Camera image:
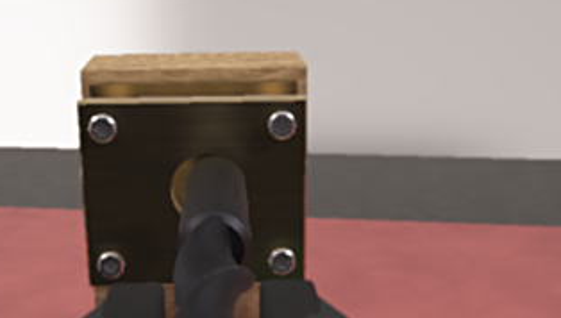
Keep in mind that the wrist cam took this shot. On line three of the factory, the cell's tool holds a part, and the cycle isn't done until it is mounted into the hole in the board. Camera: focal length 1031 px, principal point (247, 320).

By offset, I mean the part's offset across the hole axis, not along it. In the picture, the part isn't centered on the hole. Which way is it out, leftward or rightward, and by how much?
Rightward, 1.7 mm
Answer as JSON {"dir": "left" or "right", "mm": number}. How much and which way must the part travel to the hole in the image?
{"dir": "left", "mm": 1.7}
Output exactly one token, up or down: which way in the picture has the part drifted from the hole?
up
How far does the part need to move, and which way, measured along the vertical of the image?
2.3 mm toward the bottom
